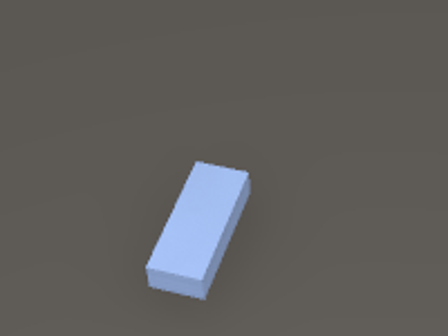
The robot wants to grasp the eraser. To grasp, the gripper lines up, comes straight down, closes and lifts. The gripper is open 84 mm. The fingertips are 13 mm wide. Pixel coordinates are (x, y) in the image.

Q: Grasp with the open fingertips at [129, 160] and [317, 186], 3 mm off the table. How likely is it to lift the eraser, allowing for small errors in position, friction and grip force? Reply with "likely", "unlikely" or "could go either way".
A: likely
